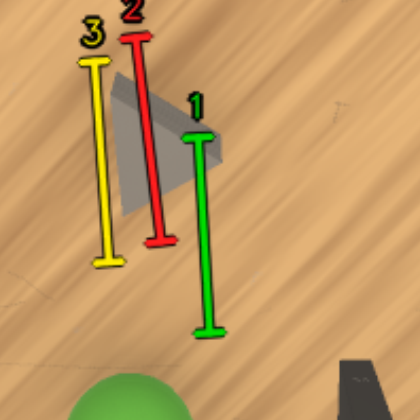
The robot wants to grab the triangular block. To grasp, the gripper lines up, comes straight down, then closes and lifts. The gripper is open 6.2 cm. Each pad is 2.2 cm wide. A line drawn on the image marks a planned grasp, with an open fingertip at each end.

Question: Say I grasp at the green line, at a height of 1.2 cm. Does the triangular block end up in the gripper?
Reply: No
